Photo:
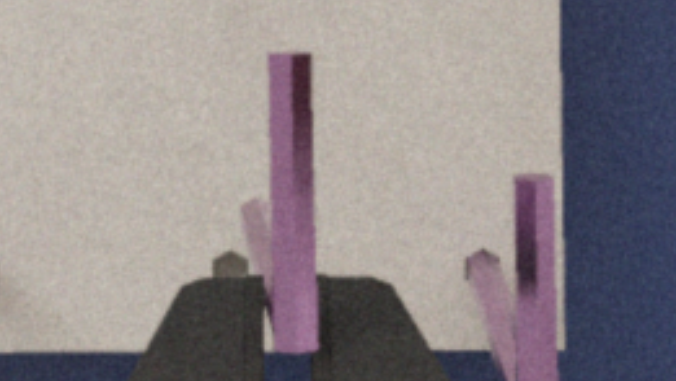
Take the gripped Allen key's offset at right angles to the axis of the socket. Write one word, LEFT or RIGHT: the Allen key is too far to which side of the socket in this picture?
RIGHT

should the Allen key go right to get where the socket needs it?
no

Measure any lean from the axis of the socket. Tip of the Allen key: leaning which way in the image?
Left

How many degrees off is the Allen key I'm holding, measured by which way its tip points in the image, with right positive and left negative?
-4.3°

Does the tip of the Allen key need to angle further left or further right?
Further right

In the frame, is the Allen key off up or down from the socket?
up

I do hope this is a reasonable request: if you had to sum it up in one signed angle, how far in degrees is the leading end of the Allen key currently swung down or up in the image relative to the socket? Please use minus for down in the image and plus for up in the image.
-4.1°
